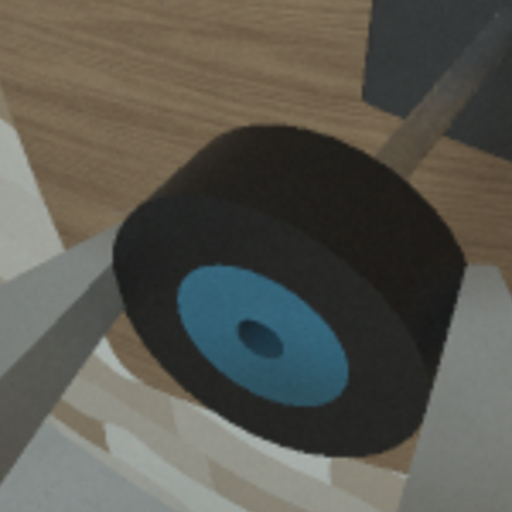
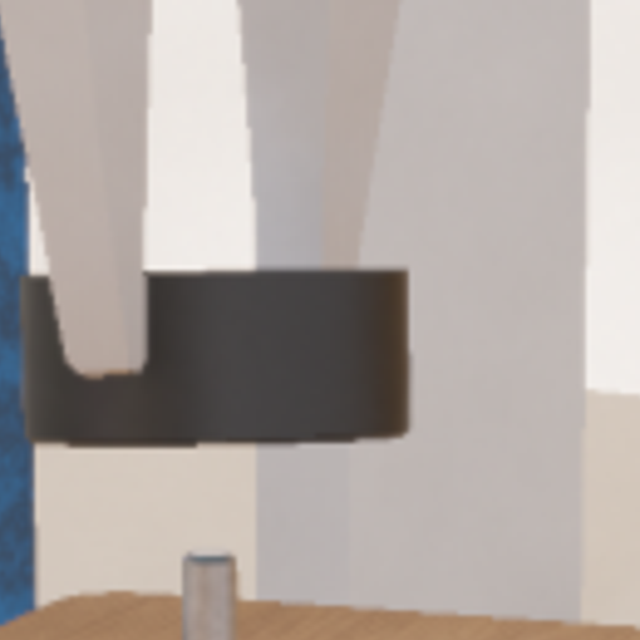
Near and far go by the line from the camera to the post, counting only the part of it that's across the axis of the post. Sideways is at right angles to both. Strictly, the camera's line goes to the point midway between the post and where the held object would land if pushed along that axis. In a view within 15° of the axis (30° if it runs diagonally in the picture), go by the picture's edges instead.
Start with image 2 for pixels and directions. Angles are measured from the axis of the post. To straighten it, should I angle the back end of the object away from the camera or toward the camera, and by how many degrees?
Toward the camera, 7 degrees
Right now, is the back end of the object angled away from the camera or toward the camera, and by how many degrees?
Away from the camera, 7 degrees
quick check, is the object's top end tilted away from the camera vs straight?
yes
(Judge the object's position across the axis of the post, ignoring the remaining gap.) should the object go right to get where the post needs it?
no
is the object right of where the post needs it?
yes
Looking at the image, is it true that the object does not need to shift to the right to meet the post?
Yes
